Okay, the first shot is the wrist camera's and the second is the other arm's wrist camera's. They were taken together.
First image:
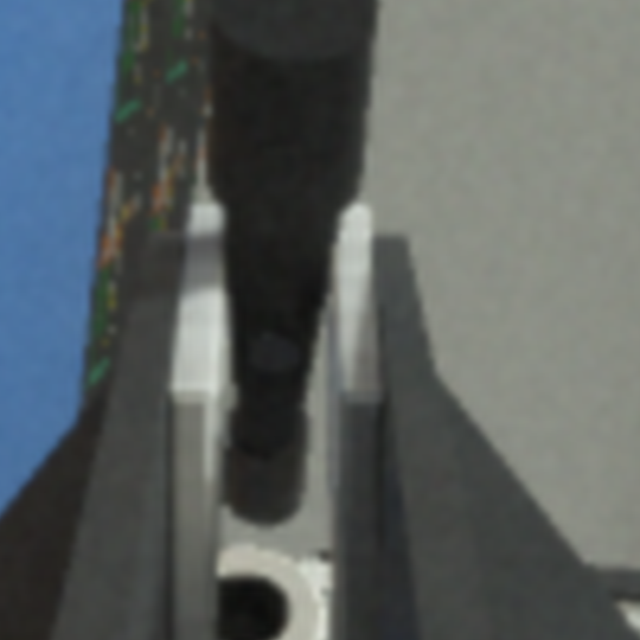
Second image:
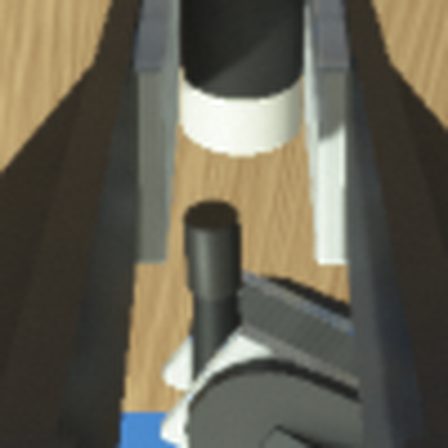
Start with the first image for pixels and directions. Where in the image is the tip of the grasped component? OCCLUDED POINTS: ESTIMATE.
[263, 494]

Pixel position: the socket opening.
[243, 611]

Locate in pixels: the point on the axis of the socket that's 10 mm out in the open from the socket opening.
[243, 527]

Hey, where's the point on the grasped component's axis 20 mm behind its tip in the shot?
[275, 310]

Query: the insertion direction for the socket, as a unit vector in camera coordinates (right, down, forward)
[-0.01, 0.62, 0.78]

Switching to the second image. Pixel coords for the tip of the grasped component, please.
[211, 214]

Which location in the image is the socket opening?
[241, 122]

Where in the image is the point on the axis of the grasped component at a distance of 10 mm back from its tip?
[215, 298]

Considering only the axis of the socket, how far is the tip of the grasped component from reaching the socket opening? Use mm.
9.7 mm

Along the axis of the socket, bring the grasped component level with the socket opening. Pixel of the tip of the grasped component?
[210, 130]

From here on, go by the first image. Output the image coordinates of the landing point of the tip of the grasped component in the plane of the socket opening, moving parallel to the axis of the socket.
[263, 577]

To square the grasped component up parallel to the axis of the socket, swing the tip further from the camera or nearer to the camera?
Nearer

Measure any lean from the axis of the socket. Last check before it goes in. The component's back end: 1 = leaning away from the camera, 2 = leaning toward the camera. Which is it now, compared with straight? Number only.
2

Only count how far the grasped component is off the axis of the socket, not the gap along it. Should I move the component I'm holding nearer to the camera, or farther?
I should move it nearer.

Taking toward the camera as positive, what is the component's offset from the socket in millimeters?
-2.9 mm

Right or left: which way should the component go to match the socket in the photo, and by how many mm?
Left, 1.4 mm

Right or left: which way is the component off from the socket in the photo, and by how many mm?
Right, 1.4 mm

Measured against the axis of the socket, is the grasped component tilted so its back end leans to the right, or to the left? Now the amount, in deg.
2° right

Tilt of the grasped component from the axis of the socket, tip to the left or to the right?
Left
